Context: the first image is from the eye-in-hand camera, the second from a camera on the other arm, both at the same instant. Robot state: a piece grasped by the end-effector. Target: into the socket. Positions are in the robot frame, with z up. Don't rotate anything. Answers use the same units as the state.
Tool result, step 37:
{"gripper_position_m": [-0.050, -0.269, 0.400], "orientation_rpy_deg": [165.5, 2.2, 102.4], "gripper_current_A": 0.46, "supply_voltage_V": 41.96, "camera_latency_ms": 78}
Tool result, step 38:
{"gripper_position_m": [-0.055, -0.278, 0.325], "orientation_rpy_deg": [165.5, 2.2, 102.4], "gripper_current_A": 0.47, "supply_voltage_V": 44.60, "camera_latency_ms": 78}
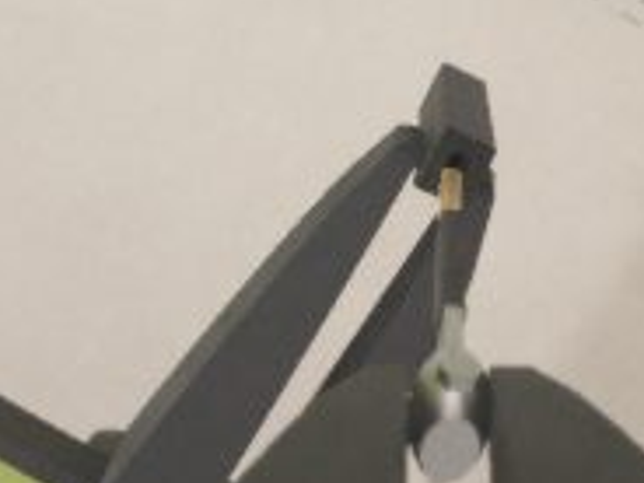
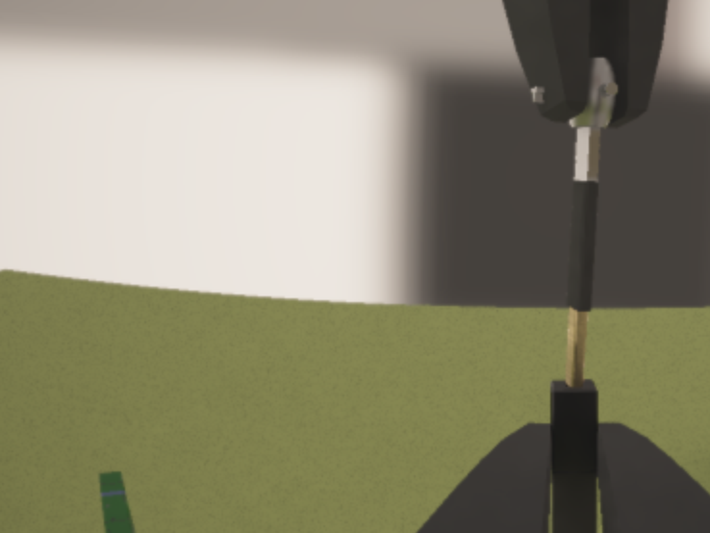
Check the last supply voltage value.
44.60 V
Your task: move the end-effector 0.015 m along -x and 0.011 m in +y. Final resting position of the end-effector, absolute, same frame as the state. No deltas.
[-0.070, -0.267, 0.325]
